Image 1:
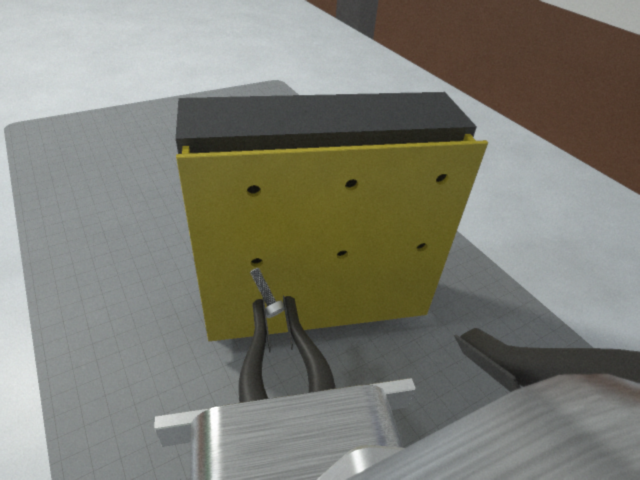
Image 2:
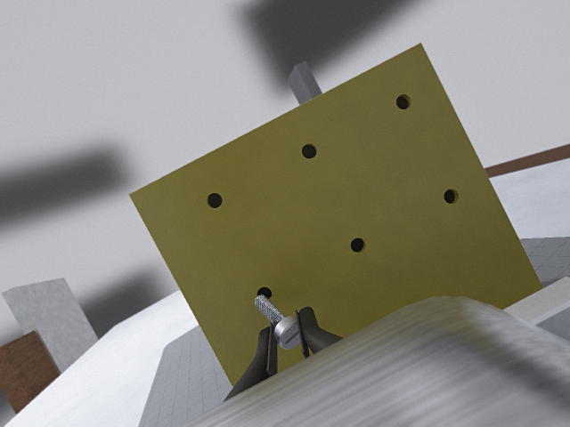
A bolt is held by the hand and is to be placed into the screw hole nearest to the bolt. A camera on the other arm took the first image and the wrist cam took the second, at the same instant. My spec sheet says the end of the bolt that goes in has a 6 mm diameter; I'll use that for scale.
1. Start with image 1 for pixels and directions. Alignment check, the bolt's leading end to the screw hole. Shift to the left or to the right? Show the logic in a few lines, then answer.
Tip at [254, 270], screw hole at [256, 262]
Gap along the axis ≈ 6.0 mm
Pushed straight in, it lands at [253, 262]
Its miss has a component of 3.3 px to the left
Scale that way ≈ 1.74 px/mm
Offset = 3.3 / 1.74 = 1.9 mm
=> Right

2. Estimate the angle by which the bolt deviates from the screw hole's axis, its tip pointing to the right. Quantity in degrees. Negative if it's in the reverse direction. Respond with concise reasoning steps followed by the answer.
Tip at [254, 270]
20 mm back along its center line: [270, 301]
If it were straight, that would be at [257, 297]
The difference has a component of 11.9 px to the right
At about 1.84 px/mm, that's 11.9 / 1.84 = 6.5 mm
Its back end leans asin(6.5 / 20) = 19° that way, so its tip points to the left
=> -19

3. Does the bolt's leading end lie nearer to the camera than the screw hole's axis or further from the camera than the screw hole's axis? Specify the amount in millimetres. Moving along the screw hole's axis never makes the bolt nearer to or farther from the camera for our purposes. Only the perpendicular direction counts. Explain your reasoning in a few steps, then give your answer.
Image 1: tip at [254, 270], screw hole at [256, 262]
Image 2: tip at [259, 300], screw hole at [264, 294]
Let g be the gap along the axis, d the offset away from image 1's camera, and s the offset to the right in image 1
s ≈ -1.9 mm
In image 1 it looks 4.2 mm out along the axis: 0.71 g + 0.7 d = 4.2
In image 2 it looks -1.5 mm across the axis (right is positive): 0.65 d + 0.76 s = -1.5
Solving: g = 6.0 mm, d = -0.1 mm
=> Nearer, 0.1 mm

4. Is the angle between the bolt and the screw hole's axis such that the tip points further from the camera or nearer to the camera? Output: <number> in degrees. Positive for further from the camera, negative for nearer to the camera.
-29
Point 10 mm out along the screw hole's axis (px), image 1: [258, 275]
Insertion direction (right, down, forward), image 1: [-0.19, -0.67, 0.72]
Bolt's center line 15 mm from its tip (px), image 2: [276, 318]
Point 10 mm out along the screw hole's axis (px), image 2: [263, 301]
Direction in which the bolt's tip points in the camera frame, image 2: [-0.53, -0.24, 0.82]
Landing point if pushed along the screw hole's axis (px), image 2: [260, 296]
